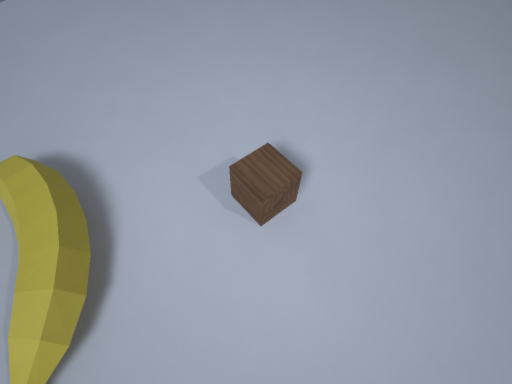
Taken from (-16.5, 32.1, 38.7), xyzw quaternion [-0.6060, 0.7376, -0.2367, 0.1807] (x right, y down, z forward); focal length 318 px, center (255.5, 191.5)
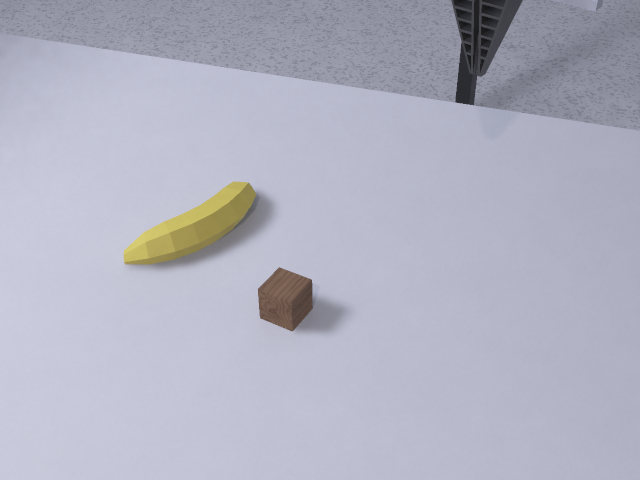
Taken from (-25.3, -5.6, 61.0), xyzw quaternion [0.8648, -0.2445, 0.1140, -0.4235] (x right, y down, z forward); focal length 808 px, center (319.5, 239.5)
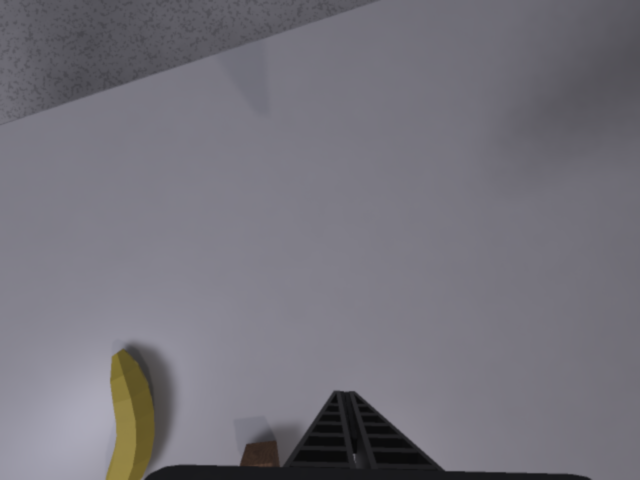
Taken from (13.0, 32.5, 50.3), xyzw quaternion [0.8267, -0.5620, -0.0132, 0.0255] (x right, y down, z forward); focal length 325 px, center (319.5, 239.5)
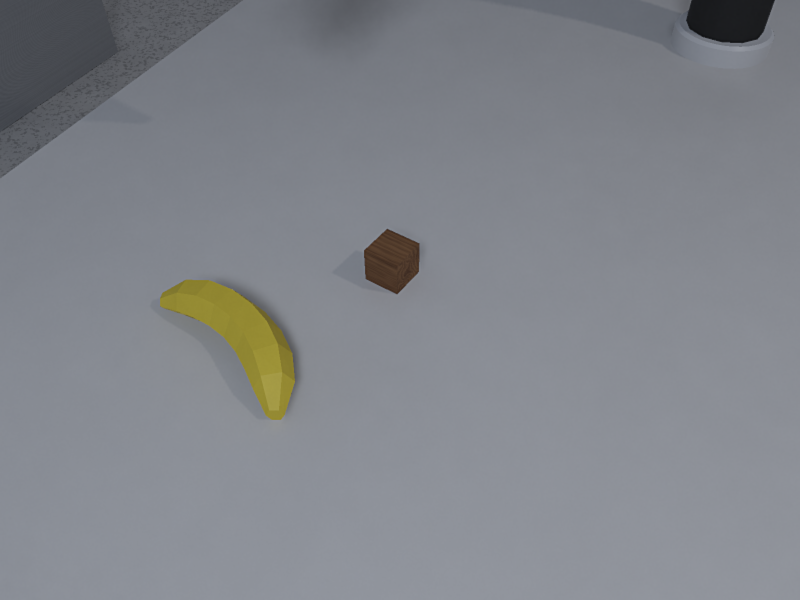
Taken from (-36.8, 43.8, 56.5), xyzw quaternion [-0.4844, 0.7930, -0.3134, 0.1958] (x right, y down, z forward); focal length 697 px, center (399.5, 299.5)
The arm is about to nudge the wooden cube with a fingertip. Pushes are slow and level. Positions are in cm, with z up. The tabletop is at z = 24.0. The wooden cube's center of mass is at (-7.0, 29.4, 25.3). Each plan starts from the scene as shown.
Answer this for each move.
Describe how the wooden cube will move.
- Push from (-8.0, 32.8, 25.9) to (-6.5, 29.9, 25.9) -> It slides, and turns clockwise by about 30° (seen from above).
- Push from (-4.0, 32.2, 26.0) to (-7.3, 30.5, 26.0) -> It slides, and turns counterclockwise by about 25° (seen from above).
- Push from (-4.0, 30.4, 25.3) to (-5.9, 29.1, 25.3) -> It slides, and turns clockwise by about 15° (seen from above).
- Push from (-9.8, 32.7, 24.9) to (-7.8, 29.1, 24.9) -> It slides, and turns counterclockwise by about 40° (seen from above).
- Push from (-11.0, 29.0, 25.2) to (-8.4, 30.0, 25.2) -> It slides, and turns clockwise by about 15° (seen from above).
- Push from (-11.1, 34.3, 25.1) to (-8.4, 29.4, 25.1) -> It slides, and turns counterclockwise by about 35° (seen from above).
